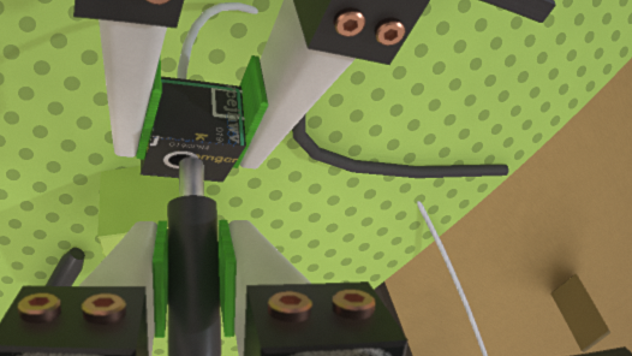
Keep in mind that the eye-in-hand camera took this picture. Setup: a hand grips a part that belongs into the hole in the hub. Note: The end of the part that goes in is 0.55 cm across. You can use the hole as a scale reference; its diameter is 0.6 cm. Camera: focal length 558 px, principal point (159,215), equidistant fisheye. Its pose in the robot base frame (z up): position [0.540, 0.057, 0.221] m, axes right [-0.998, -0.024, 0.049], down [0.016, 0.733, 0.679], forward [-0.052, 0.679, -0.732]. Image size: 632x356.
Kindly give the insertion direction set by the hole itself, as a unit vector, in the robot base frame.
[-0.04, -0.41, -0.91]
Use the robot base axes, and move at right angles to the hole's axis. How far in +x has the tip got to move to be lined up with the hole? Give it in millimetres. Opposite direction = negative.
2.2
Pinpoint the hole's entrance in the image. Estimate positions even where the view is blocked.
(181,160)
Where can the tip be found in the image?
(191,160)
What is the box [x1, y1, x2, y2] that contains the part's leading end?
[182, 156, 199, 164]
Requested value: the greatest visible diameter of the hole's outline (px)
26
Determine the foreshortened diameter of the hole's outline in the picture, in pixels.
13
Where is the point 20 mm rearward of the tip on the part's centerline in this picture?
(192,244)
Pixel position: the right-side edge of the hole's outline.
(194,159)
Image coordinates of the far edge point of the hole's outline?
(181,166)
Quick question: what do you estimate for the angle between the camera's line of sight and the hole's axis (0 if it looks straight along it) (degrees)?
61
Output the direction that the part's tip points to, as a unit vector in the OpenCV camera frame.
[0.00, -0.93, 0.38]
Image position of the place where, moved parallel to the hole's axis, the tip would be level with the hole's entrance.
(191,159)
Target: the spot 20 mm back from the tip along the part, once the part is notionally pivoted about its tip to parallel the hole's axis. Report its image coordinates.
(192,244)
